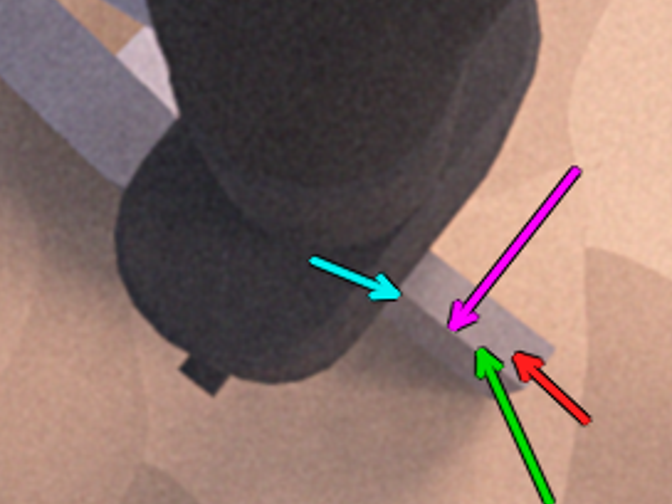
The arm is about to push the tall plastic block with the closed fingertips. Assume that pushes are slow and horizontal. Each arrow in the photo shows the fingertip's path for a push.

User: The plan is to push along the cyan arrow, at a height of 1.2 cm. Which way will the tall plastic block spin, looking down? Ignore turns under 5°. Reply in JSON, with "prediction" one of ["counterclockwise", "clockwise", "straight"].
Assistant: {"prediction": "straight"}
